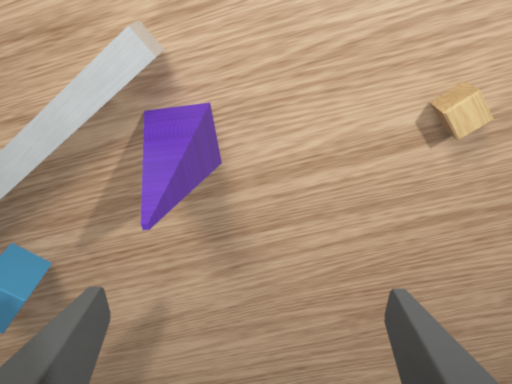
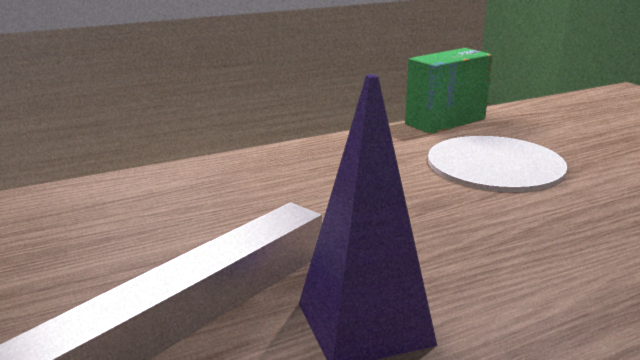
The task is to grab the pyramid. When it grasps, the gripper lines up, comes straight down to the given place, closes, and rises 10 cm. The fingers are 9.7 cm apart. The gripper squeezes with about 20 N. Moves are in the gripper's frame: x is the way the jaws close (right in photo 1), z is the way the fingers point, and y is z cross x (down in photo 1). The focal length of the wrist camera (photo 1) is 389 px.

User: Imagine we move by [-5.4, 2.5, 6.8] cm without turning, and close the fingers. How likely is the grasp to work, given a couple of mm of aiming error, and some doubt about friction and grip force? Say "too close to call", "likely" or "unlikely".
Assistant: unlikely

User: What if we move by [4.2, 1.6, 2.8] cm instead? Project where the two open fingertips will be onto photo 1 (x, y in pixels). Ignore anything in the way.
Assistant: [234, 279] and [461, 281]
